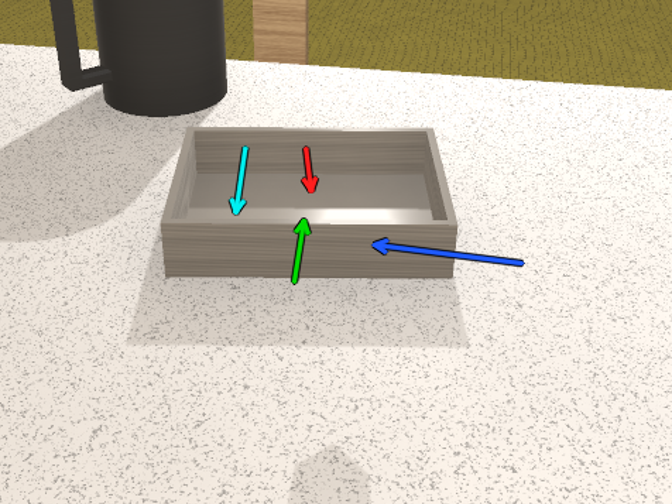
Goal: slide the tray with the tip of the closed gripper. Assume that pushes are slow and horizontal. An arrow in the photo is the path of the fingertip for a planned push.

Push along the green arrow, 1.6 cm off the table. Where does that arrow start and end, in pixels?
From (294, 281) to (304, 220)

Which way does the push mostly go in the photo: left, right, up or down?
up

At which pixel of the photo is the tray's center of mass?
(309, 205)

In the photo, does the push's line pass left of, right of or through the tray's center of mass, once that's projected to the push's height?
Through it

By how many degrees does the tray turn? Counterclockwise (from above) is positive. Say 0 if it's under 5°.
0
